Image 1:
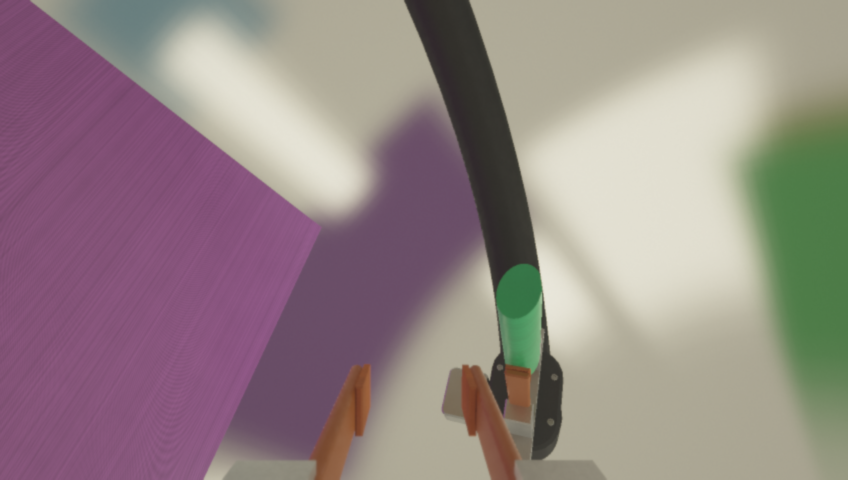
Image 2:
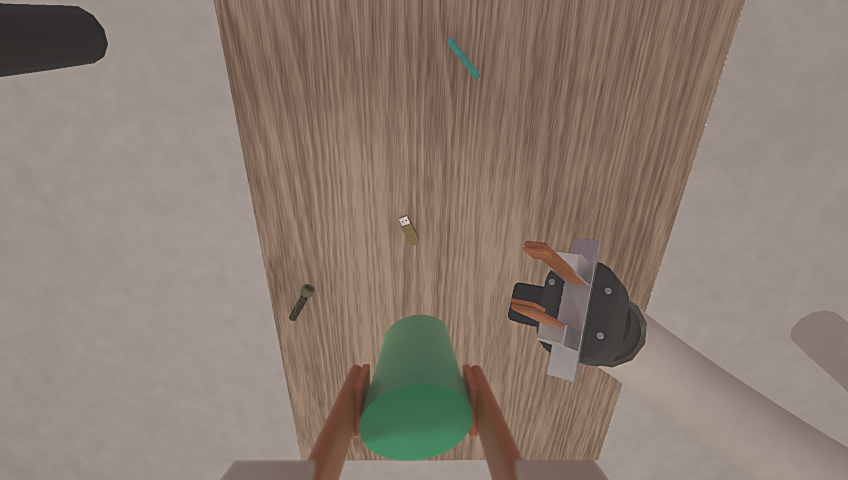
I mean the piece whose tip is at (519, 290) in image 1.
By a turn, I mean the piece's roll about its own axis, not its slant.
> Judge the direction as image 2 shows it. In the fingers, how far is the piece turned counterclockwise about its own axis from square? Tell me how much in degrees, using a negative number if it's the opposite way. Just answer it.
10
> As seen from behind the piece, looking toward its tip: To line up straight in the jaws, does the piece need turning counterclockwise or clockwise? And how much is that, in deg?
Clockwise, 10°
